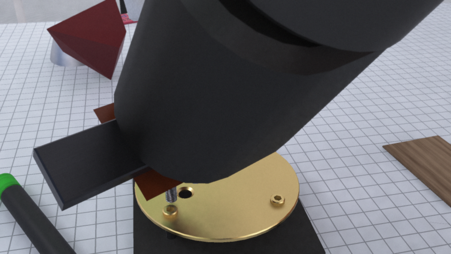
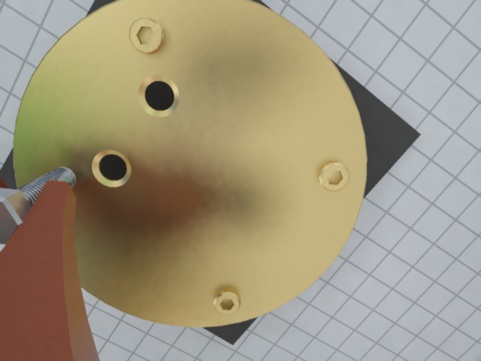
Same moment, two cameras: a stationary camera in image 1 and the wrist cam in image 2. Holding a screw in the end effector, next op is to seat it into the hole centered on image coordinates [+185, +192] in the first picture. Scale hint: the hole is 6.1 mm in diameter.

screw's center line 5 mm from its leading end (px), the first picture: (170, 190)

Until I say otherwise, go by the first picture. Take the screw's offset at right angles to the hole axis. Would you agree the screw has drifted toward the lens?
Yes

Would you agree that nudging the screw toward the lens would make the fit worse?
Yes
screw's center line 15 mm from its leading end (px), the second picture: (21, 203)

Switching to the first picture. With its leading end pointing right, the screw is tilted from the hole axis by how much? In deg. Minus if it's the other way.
0.8
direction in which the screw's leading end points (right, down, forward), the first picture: [-0.01, 0.86, 0.52]
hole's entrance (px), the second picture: (111, 168)
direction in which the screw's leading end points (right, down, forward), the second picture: [-0.01, -0.29, 0.96]

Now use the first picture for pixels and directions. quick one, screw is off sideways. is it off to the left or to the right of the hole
to the left
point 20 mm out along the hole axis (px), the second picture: (69, 202)
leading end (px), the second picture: (64, 178)
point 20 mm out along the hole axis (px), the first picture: (184, 156)
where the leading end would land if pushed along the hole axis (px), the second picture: (69, 174)
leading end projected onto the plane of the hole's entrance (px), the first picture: (171, 203)
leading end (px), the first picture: (171, 199)

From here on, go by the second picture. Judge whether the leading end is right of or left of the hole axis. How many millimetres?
left, 9.1 mm

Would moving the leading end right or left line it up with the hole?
right

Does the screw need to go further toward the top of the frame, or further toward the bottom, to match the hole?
Further toward the top

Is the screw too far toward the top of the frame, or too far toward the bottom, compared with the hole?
Too far toward the bottom
